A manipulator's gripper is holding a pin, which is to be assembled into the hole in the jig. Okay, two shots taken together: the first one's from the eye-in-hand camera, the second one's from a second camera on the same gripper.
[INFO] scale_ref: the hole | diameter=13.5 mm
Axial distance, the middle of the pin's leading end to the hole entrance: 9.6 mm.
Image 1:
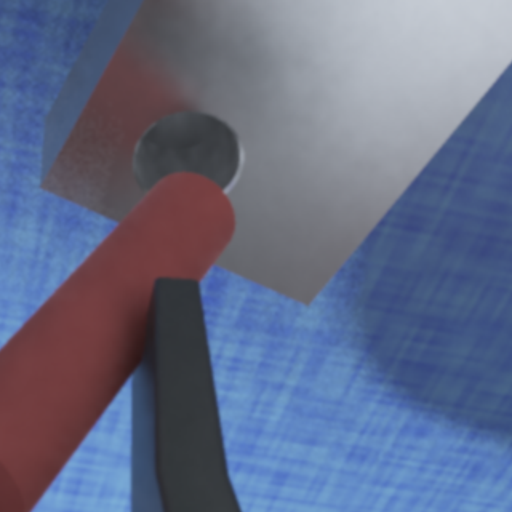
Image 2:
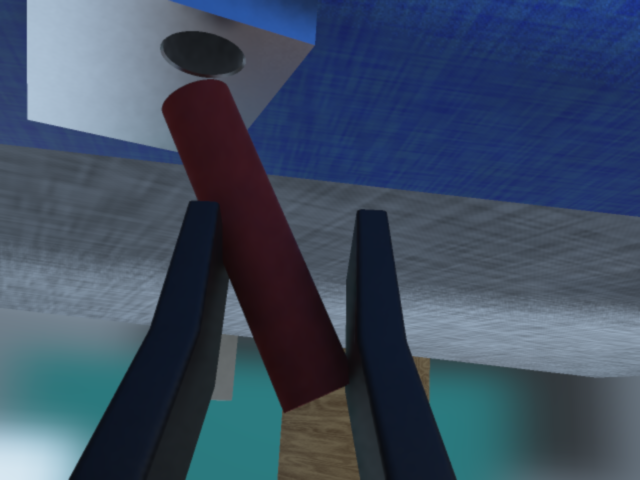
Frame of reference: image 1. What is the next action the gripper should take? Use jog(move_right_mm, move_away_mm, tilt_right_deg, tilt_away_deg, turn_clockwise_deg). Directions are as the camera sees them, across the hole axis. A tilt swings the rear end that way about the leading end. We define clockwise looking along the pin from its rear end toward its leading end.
jog(0.7, -2.0, 25, 9, 0)
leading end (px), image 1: [190, 215]
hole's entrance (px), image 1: [188, 162]
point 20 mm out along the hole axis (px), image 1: [203, 249]
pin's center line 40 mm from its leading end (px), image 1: [30, 407]
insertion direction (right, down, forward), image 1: [-0.01, -0.62, 0.78]
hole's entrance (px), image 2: [203, 56]
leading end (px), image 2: [195, 100]
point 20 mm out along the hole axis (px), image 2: [189, 164]
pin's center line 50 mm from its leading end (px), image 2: [317, 389]
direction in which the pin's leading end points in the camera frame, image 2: [-0.40, -0.89, 0.23]
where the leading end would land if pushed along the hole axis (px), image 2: [202, 49]
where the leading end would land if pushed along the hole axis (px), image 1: [184, 176]

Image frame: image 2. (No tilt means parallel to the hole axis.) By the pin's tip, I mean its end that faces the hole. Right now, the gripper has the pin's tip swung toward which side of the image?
Left

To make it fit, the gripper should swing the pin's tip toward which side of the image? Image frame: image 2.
Right
